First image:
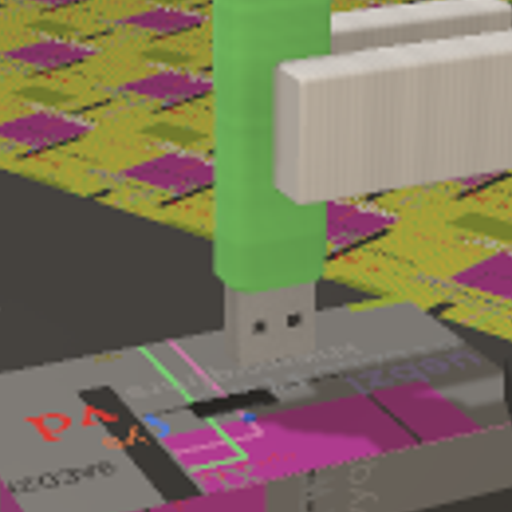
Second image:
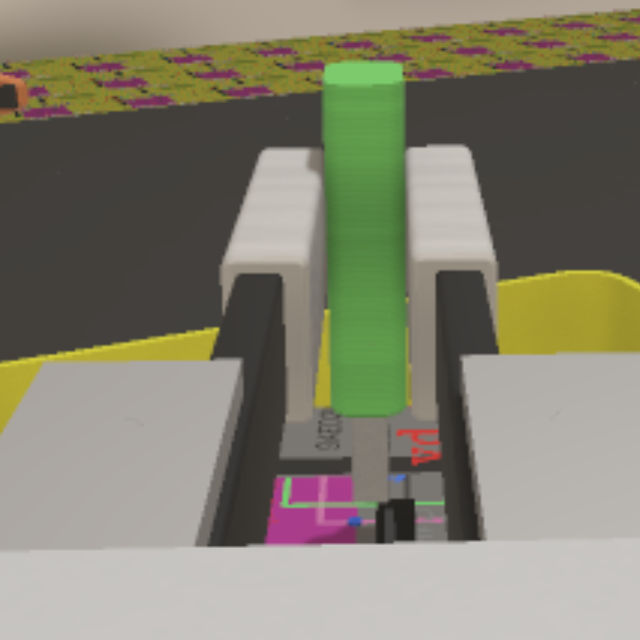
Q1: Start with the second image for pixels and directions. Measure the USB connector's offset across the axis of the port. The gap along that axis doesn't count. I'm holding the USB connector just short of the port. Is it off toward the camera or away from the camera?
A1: It's off toward the camera.
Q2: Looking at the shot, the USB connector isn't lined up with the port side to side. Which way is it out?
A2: Left
